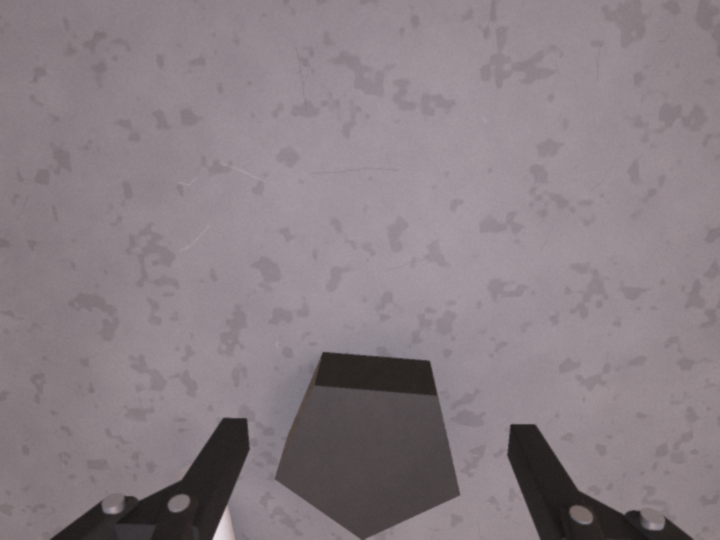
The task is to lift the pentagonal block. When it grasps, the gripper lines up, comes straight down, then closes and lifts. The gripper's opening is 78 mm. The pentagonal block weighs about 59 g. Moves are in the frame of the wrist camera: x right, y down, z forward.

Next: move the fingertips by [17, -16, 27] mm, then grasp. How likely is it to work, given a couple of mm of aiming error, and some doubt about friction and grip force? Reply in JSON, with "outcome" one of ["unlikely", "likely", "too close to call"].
{"outcome": "unlikely"}

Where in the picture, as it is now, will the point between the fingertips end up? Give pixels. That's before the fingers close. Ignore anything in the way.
[420, 364]

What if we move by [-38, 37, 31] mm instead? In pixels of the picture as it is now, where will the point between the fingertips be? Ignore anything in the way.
[271, 506]
